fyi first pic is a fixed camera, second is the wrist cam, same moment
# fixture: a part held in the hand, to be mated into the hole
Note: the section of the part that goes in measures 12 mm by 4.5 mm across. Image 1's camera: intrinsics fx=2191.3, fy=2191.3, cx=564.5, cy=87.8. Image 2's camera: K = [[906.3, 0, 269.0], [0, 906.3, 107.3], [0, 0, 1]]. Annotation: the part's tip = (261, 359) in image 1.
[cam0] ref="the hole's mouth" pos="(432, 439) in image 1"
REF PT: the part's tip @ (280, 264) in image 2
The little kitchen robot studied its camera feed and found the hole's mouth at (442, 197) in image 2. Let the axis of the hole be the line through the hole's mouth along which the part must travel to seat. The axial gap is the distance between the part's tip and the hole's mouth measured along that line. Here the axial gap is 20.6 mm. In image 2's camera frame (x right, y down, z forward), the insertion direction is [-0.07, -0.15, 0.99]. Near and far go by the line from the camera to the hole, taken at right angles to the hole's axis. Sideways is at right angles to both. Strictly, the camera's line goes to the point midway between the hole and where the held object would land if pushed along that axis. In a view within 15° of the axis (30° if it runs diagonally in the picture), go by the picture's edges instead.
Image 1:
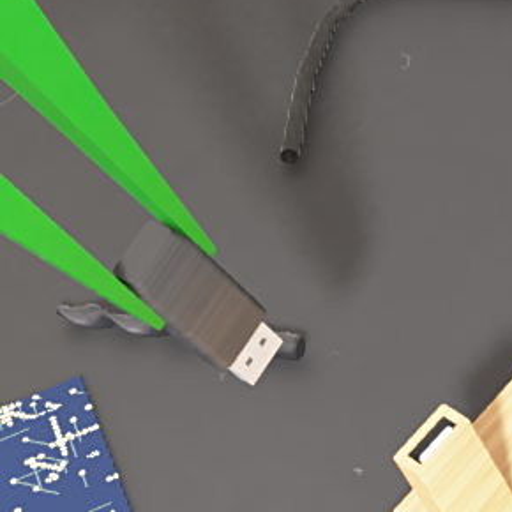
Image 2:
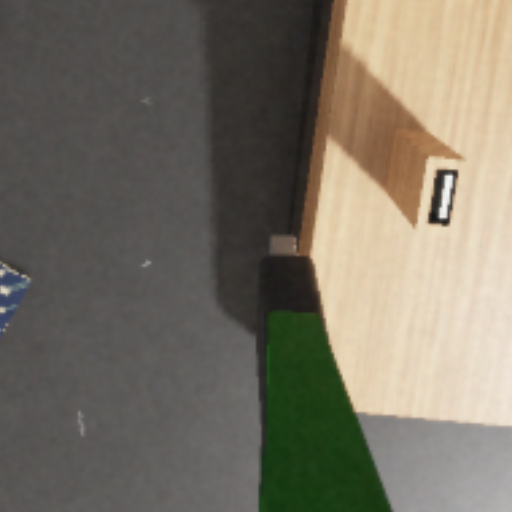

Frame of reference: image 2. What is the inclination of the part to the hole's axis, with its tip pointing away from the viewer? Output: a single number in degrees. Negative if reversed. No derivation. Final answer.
-7
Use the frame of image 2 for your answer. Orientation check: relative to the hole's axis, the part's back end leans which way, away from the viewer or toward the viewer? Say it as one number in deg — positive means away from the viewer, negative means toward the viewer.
7
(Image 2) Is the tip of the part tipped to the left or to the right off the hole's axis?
Right
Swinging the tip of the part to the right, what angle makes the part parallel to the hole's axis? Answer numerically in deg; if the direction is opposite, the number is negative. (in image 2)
-6
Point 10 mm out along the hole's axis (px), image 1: (416, 414)
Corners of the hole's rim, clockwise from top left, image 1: (443, 414), (457, 424), (420, 465), (406, 455)
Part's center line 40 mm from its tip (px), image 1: (167, 274)
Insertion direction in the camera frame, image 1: [0.30, 0.66, 0.69]
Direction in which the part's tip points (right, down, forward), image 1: [0.40, 0.54, 0.74]
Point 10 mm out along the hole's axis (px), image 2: (455, 209)
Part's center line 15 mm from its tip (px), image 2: (285, 304)
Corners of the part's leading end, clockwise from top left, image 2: (270, 234), (294, 235), (290, 292), (266, 292)
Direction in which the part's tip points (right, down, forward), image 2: [-0.05, -0.31, 0.95]
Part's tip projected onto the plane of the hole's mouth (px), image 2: (272, 232)
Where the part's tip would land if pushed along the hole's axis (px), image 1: (297, 411)
